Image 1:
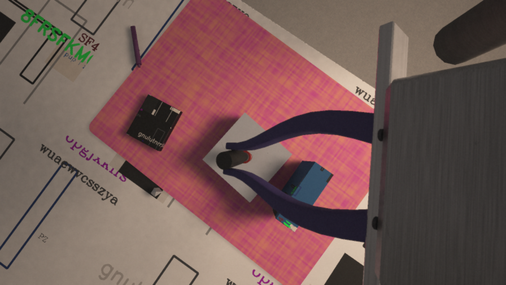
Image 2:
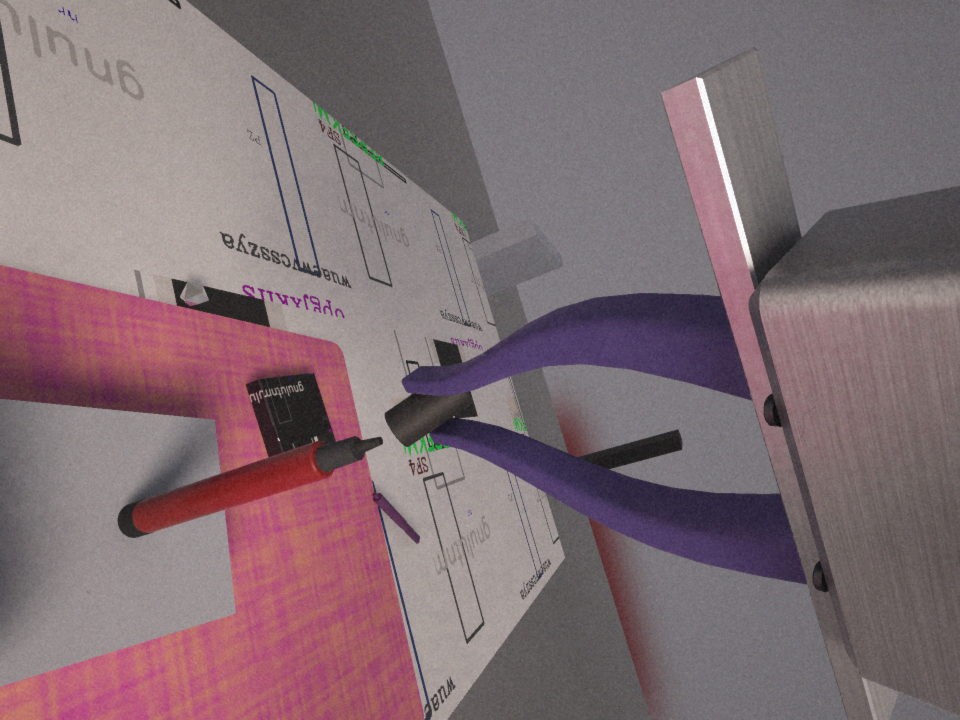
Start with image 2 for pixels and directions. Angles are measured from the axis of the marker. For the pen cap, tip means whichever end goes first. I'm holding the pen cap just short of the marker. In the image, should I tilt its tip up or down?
Up

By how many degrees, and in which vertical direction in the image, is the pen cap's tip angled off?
16° down

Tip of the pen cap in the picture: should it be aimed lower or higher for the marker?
higher

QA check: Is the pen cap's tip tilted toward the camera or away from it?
The tip is tilted 15° toward the camera.

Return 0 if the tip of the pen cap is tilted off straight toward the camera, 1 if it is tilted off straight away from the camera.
0

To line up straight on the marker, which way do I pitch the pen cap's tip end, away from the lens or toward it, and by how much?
Away from the lens, 15°

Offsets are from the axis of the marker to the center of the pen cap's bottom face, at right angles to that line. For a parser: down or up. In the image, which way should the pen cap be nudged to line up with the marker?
down

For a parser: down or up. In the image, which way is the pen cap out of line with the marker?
up

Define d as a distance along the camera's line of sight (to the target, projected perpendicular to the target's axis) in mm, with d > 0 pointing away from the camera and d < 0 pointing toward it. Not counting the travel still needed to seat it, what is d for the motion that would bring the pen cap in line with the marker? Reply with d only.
-3.8

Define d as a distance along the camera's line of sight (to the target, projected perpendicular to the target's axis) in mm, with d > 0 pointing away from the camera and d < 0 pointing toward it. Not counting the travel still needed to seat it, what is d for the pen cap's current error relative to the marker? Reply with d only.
3.8
